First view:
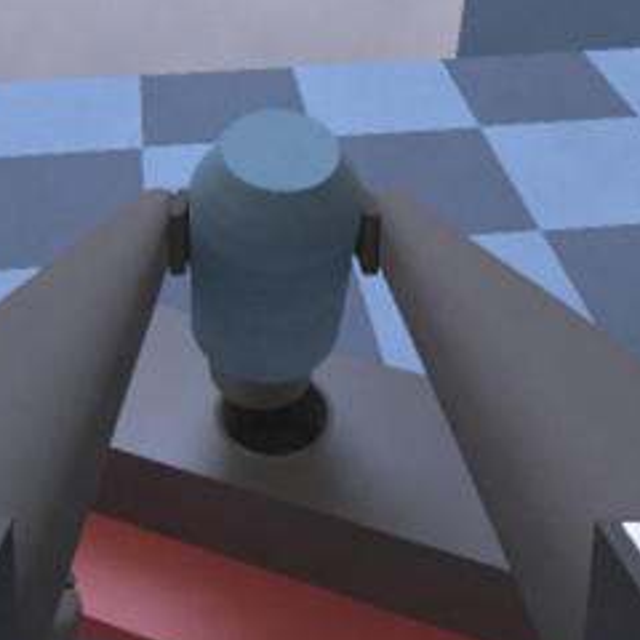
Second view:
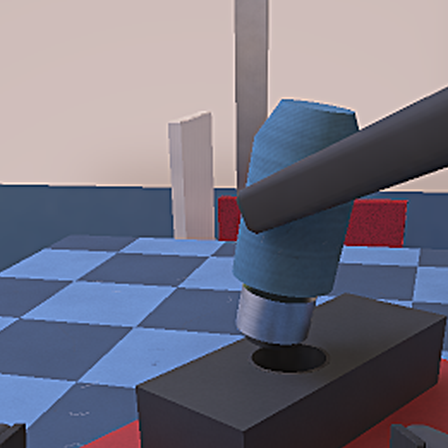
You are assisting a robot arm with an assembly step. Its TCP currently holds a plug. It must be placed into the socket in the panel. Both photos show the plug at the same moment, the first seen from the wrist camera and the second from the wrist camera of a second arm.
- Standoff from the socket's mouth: 4.9 mm
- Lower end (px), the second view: (269, 338)
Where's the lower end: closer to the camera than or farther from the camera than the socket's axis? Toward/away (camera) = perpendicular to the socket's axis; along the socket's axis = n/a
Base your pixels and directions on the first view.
Farther
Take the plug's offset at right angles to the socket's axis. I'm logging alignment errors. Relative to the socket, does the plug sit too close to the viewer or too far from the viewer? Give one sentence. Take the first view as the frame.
It sits too far from the viewer.
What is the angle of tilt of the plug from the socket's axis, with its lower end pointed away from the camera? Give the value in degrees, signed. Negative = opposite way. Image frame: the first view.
+10
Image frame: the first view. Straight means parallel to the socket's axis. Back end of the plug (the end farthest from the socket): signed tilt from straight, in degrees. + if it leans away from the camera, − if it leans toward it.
-10°
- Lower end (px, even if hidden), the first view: (260, 372)
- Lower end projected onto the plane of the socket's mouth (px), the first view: (260, 393)
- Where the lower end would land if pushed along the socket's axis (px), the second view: (269, 358)
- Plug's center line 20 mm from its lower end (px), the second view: (288, 250)
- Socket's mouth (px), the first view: (274, 411)
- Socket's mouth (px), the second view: (288, 357)
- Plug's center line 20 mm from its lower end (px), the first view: (267, 292)
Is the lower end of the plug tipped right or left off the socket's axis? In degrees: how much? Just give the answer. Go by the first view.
3 deg left
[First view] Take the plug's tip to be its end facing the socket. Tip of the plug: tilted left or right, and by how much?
Left by 3°
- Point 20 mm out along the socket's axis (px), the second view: (290, 270)
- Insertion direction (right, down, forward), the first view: [-0.01, 0.80, 0.59]
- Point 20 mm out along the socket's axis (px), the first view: (276, 318)
